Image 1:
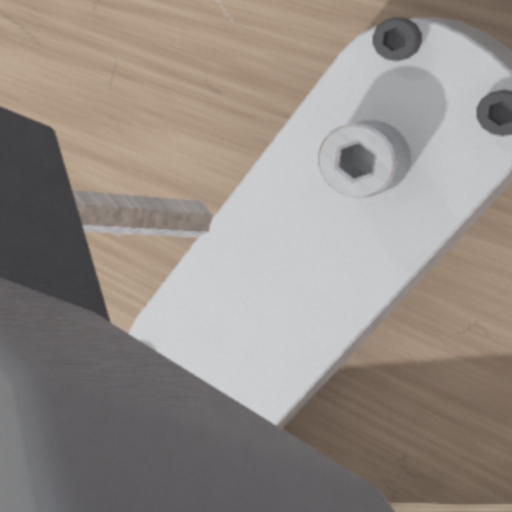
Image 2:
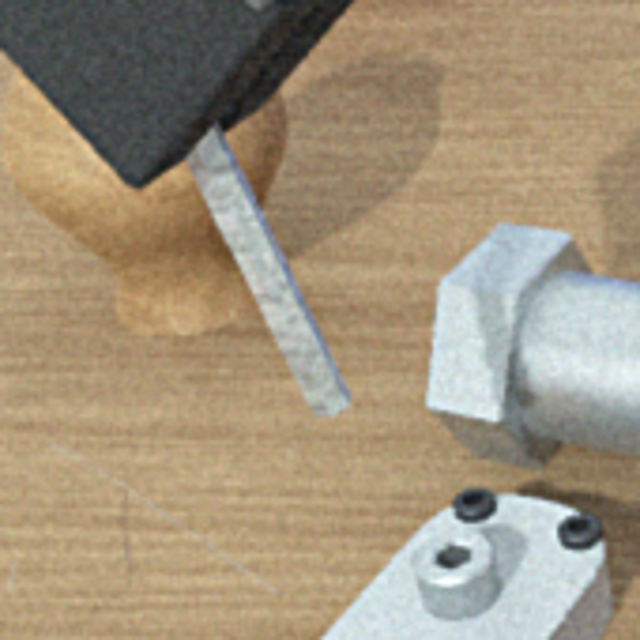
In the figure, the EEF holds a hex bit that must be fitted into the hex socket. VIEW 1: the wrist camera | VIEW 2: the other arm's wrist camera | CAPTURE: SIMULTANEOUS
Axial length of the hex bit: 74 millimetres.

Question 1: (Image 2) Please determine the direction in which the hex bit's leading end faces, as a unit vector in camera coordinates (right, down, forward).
[0.31, 0.82, 0.49]

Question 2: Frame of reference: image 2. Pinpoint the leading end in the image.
(334, 408)

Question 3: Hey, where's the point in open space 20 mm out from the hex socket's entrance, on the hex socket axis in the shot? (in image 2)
(426, 431)

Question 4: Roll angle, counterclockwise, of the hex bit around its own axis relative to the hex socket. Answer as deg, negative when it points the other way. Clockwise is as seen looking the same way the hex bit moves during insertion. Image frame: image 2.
0.0

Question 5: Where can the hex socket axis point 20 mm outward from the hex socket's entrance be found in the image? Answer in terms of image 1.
(299, 178)

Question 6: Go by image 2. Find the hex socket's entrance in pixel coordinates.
(452, 554)

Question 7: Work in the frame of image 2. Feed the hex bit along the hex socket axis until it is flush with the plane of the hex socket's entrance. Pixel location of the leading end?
(381, 593)

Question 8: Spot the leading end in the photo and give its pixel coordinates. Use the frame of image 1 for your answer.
(198, 219)

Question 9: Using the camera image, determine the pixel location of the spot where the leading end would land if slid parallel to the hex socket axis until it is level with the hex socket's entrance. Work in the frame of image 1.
(288, 190)

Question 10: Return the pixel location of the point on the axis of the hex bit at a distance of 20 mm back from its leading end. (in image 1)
(91, 211)

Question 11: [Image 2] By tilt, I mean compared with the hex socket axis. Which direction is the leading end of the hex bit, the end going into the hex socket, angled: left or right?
right

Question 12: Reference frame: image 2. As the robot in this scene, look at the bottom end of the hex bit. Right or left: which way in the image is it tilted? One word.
right

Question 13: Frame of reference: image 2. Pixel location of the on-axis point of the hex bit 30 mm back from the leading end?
(217, 173)

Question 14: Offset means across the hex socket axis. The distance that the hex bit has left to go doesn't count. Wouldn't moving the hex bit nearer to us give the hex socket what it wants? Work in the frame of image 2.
No

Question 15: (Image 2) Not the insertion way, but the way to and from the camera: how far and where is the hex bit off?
4.3 mm too close to the camera

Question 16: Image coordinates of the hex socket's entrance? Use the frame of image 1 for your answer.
(355, 161)

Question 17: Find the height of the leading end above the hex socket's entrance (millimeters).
29.0 mm

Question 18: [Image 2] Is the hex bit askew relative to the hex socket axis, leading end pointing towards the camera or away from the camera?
towards

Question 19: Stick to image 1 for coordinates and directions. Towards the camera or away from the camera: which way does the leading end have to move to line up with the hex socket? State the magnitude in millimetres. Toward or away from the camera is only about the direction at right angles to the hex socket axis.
towards, 10.8 mm

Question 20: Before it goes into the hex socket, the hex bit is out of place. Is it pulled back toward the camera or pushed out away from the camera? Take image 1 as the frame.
Pushed out
